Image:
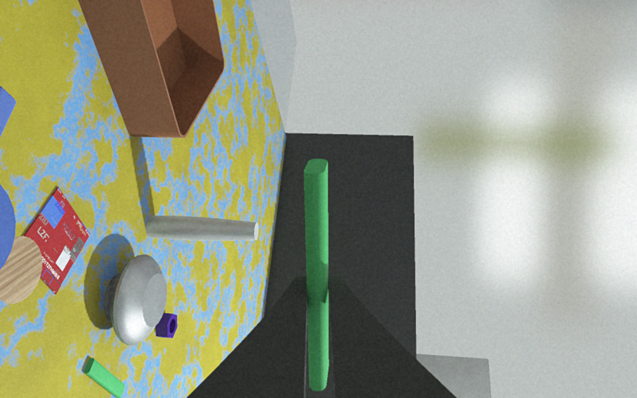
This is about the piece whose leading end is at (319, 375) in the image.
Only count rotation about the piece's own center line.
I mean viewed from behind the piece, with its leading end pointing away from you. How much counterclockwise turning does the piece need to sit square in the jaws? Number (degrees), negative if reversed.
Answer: 7
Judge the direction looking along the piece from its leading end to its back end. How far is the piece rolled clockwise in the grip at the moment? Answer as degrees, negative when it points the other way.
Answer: -7
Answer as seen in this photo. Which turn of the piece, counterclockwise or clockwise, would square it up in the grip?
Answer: Counterclockwise
